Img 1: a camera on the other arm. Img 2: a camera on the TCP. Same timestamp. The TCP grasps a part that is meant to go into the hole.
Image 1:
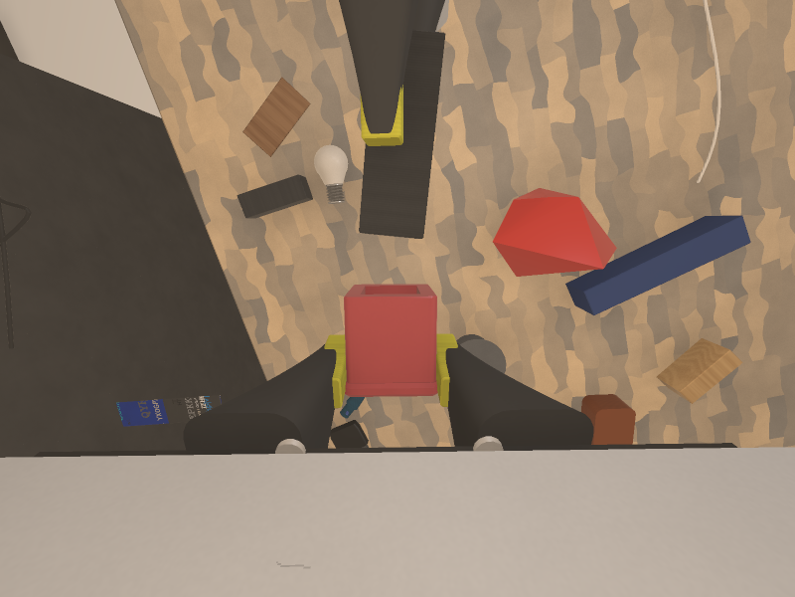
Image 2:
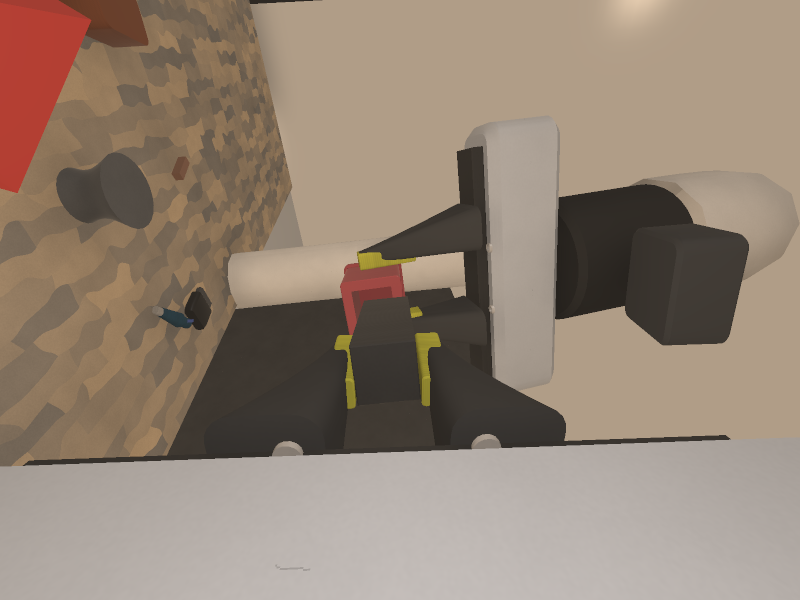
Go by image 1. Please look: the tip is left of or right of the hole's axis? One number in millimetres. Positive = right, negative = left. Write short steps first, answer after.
Tip at [392, 236], hole at [390, 289]
Gap along the axis ≈ 17.7 mm
Pushed straight in, it lands at [392, 292]
Its miss has a component of 1.7 px right
Scale that way ≈ 3.04 px/mm
Offset = 1.7 / 3.04 = 0.6 mm
Final answer: 0.6
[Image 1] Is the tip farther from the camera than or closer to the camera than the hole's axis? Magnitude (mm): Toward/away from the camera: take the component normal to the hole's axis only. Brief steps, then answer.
Image 1: tip at [392, 236], hole at [390, 289]
Image 2: tip at [388, 318], hole at [374, 307]
Let g be the gap along the axis, d the offset away from image 1's camera, and s the offset to the right in image 1
s ≈ 0.6 mm
In image 1 it looks 16.5 mm out along the axis: 0.99 g + 0.15 d = 16.5
In image 2 it looks 6.4 mm across the axis (right is positive): -0.97 d - 0.24 s = 6.4
Solving: g = 17.7 mm, d = -6.7 mm
Final answer: 6.7 mm closer
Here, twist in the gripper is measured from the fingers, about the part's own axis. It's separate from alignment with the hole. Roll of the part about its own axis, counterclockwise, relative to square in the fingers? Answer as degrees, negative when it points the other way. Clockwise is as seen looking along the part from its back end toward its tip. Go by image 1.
5
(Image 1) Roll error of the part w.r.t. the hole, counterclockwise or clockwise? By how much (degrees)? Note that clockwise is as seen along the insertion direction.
2° clockwise
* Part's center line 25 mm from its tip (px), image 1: [399, 151]
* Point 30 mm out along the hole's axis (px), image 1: [389, 197]
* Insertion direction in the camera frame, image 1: [0.01, 0.98, 0.18]
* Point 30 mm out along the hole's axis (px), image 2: [371, 334]
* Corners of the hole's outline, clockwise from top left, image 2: [351, 291], [391, 286], [396, 322], [357, 327]
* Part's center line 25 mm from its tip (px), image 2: [387, 339]
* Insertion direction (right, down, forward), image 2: [-0.04, -0.34, 0.94]
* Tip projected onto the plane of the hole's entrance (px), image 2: [388, 304]
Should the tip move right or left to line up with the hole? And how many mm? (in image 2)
6.5 mm left
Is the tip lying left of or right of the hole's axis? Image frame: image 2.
Right
